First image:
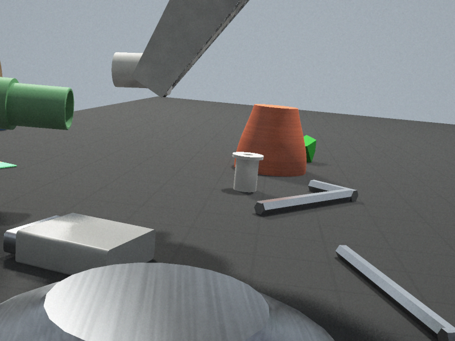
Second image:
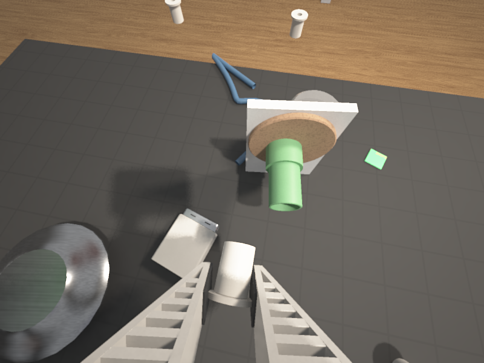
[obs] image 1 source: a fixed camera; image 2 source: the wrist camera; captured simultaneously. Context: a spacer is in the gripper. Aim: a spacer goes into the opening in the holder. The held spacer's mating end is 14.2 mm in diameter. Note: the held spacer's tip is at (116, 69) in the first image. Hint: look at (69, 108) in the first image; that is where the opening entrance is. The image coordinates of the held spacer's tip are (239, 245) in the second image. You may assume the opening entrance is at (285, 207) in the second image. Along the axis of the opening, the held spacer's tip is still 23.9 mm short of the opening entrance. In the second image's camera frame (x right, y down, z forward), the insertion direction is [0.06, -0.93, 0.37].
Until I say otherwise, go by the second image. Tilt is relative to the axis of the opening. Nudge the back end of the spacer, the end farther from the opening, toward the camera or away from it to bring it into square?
Away from it
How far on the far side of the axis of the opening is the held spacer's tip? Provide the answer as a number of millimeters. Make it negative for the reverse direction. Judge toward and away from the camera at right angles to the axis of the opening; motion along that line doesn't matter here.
-22.6
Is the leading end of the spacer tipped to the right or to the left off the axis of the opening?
Right
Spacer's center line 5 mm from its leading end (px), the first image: (128, 70)
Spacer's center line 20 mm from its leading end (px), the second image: (230, 294)
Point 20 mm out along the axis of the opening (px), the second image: (285, 242)
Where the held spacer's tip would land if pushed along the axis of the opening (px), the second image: (242, 195)
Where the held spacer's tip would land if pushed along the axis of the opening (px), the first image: (58, 64)
